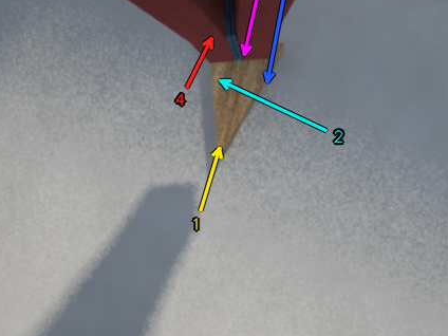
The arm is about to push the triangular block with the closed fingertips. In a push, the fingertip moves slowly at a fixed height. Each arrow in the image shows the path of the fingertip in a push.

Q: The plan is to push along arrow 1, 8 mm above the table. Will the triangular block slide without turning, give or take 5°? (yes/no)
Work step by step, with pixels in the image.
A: The push goes from (200, 210) to (219, 148).
In the image, it goes mostly up.
The center of mass is at (238, 78).
The push's line passes through the center of mass.
Pushing up, through the center of mass, slides it with almost no turn.
Answer: yes
